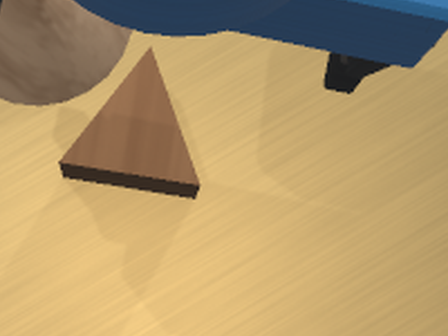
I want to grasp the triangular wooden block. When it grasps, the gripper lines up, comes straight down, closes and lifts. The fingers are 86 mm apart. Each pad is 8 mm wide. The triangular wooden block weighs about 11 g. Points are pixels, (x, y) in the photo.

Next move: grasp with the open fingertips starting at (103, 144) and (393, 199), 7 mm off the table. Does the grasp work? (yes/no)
no
